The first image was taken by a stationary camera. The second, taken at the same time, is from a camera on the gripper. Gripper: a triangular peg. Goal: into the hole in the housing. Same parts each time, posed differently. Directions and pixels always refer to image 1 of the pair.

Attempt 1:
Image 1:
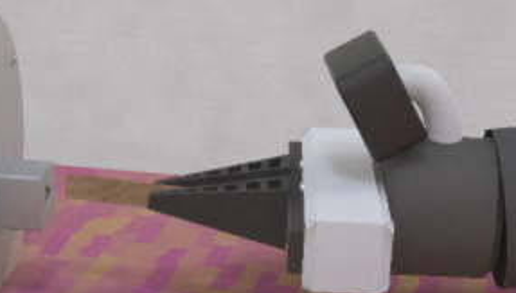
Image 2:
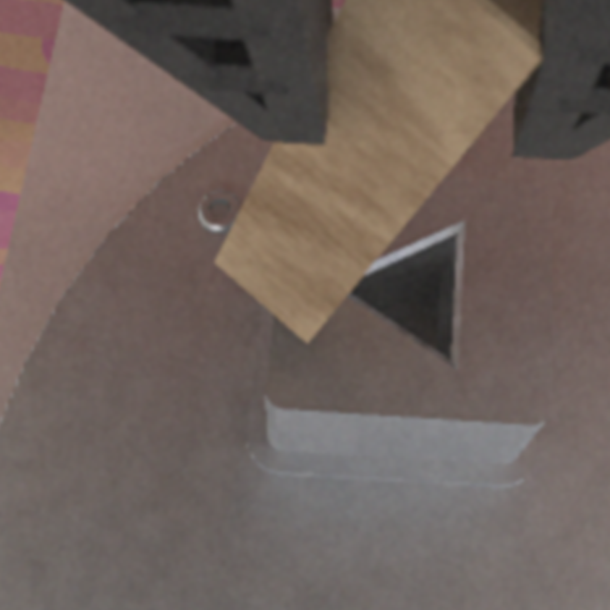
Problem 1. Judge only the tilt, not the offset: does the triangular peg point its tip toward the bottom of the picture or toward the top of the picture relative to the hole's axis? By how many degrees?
Up, 3°

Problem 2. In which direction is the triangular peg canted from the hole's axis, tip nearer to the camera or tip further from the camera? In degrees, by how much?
Further, 11°

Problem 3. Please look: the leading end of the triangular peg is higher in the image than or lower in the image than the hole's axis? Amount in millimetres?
Higher, 5.5 mm
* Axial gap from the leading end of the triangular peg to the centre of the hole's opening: 6.1 mm

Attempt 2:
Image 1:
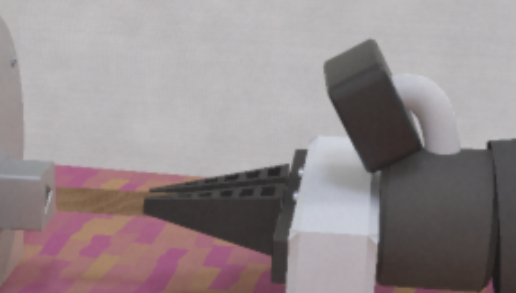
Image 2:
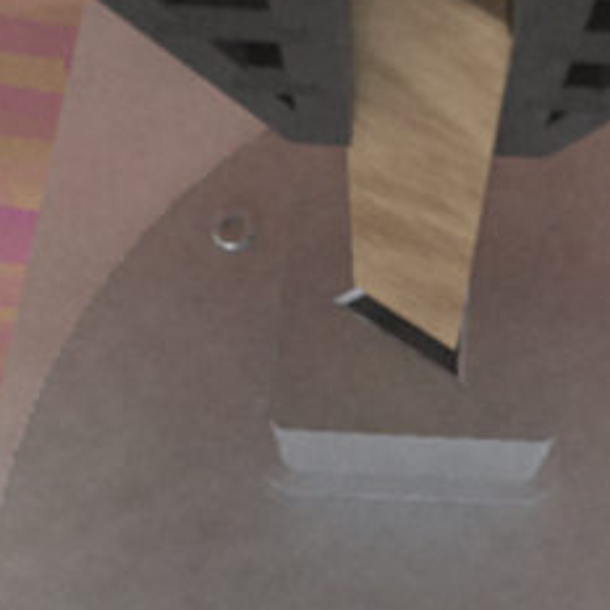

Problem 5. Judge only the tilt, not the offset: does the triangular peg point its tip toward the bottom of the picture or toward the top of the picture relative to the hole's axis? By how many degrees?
0°

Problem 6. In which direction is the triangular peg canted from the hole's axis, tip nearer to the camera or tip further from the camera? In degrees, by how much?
0°

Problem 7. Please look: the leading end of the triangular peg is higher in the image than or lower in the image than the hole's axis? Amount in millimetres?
0.0 mm
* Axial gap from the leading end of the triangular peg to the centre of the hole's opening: 4.5 mm
